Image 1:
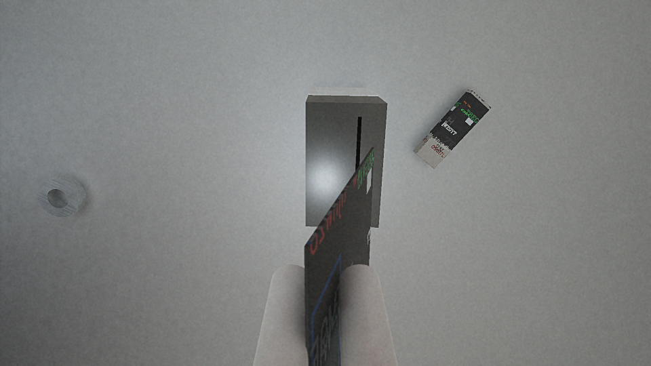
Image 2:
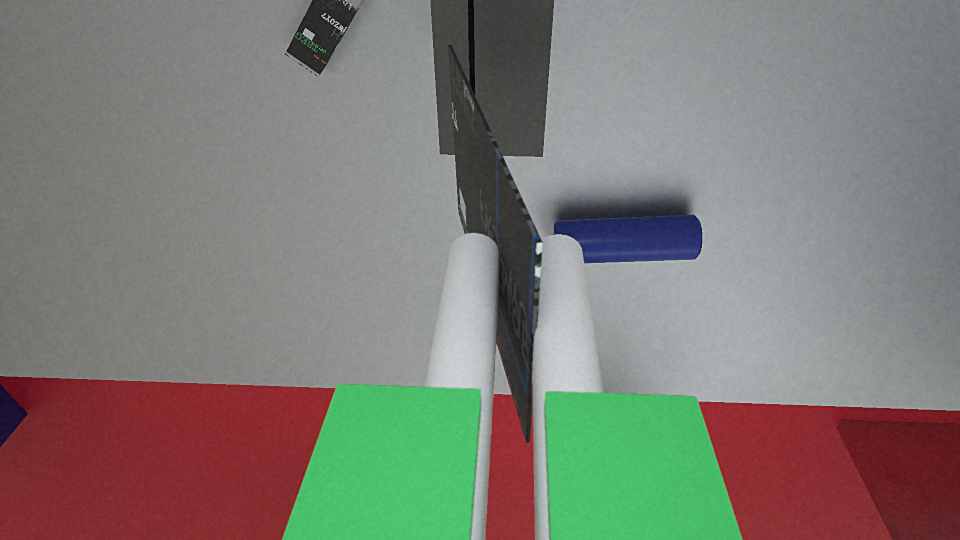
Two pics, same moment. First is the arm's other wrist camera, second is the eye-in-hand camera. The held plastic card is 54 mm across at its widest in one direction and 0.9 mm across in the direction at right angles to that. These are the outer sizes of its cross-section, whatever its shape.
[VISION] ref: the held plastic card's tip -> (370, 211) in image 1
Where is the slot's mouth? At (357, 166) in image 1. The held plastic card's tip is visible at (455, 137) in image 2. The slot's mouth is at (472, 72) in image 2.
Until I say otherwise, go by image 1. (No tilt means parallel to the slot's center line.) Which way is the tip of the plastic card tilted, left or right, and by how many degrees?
Right, 14 degrees
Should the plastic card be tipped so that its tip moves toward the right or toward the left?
Its tip should move toward the left.
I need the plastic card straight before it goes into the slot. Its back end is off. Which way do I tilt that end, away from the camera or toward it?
Away from the camera.
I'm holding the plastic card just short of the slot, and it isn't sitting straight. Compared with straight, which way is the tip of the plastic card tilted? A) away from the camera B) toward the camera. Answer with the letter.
A
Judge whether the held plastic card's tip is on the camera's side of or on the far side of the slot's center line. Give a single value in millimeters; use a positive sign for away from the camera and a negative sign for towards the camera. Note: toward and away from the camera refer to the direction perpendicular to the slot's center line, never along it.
2.2
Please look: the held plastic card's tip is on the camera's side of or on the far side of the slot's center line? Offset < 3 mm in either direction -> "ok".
ok
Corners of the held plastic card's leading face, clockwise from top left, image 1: (371, 150), (374, 150), (369, 266), (367, 266)
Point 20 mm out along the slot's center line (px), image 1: (360, 177)
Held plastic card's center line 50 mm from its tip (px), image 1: (345, 274)
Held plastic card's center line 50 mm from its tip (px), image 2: (490, 240)
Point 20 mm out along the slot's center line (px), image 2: (467, 93)
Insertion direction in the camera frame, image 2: [0.06, -0.64, 0.76]
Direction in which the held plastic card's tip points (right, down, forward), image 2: [-0.20, -0.64, 0.74]
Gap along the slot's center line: 58.0 mm
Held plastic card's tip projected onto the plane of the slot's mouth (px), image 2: (470, 66)
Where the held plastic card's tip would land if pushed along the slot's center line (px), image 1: (358, 170)
